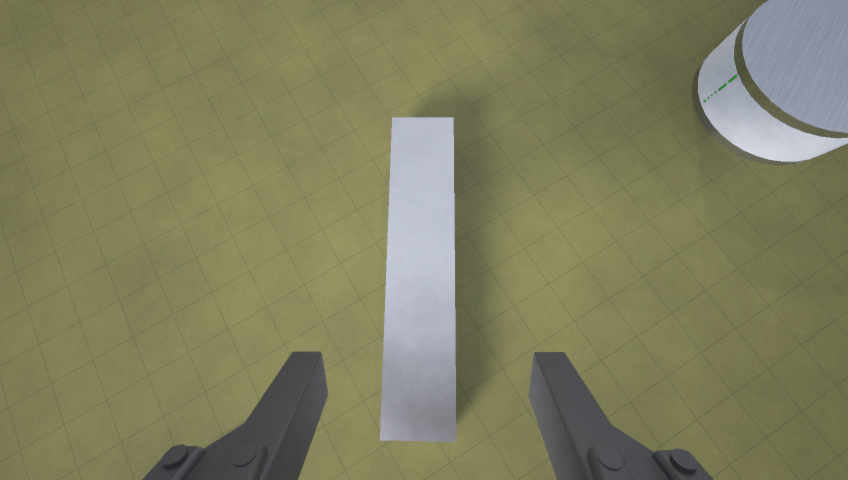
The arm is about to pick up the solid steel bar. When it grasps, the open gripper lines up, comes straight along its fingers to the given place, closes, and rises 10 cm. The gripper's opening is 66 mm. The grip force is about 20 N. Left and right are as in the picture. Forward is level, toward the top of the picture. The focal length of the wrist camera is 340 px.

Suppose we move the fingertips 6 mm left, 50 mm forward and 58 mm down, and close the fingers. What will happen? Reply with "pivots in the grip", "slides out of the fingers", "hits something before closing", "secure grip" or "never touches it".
secure grip
